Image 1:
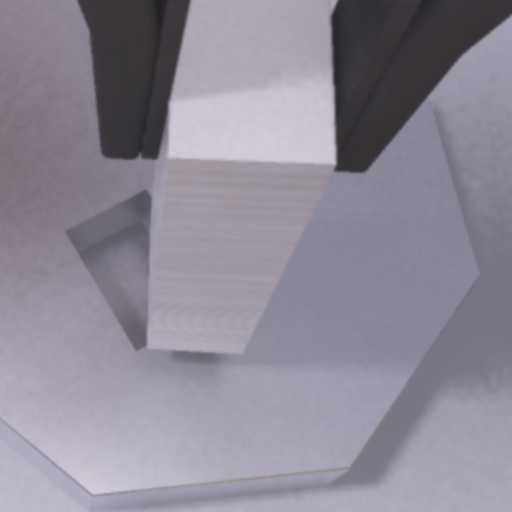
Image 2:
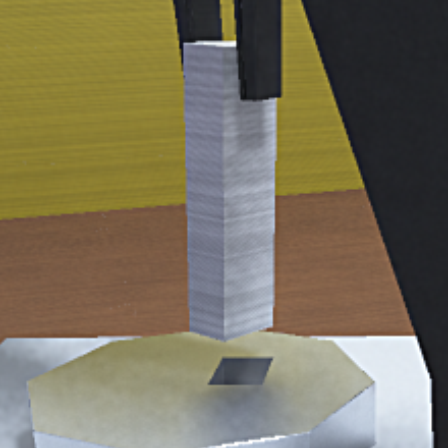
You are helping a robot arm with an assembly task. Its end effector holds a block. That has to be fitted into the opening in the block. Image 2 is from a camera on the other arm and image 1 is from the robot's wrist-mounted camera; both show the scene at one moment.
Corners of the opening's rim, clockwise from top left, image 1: (64, 231), (146, 189), (220, 305), (136, 351)
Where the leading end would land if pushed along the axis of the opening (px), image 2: (234, 360)
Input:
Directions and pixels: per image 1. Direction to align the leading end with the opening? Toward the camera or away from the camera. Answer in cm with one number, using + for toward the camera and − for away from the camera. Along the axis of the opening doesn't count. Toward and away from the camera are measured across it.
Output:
-0.3
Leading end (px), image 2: (231, 328)
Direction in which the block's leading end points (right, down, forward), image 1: [0.08, 0.39, 0.92]
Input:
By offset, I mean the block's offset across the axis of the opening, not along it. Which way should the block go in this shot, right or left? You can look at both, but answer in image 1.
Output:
It should go left.
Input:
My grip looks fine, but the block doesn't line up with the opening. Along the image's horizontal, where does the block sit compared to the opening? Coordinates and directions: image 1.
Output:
To the right of it.
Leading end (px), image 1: (195, 281)
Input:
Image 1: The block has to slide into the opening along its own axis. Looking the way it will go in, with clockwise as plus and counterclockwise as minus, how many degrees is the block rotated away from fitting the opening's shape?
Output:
+33°
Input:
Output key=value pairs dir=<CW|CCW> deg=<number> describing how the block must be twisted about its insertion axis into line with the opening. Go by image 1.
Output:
dir=CCW deg=33
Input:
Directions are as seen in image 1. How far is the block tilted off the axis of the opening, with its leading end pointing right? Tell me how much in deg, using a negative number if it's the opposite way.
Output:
2
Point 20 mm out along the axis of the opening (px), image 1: (149, 228)
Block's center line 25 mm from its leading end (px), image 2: (231, 253)
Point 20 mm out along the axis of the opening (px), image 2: (237, 310)
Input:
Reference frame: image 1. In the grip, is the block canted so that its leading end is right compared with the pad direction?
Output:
Yes
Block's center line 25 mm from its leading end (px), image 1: (206, 237)
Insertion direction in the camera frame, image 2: [0.04, 0.90, 0.43]
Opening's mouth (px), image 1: (141, 267)
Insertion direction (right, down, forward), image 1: [0.03, 0.43, 0.90]
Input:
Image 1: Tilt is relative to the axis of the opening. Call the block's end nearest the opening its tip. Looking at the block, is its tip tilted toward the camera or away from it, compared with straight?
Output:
away
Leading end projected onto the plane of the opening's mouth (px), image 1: (188, 301)
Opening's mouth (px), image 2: (241, 370)
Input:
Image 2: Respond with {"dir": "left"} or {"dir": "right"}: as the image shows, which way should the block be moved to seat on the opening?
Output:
{"dir": "right"}
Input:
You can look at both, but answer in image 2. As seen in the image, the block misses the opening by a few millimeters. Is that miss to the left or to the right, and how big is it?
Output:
To the left, 2 mm
